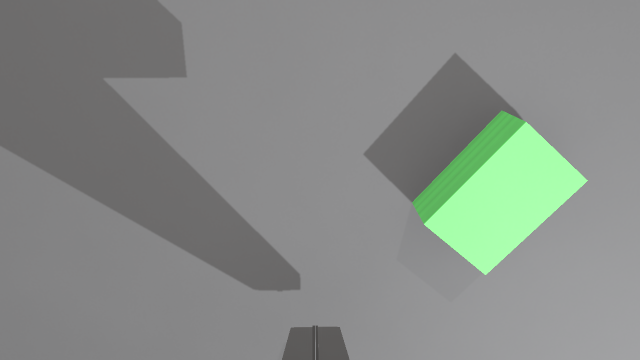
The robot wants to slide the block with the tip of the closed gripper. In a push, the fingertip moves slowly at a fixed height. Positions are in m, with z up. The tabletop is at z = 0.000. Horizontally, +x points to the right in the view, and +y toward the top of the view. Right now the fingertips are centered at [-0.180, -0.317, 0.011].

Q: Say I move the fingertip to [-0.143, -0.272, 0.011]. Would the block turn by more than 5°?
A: Yes

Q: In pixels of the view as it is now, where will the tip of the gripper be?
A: [451, 192]

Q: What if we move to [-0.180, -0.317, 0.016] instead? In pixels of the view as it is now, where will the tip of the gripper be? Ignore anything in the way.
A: [315, 343]

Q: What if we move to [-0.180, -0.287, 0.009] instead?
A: [316, 239]

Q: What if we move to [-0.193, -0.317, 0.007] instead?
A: [271, 324]
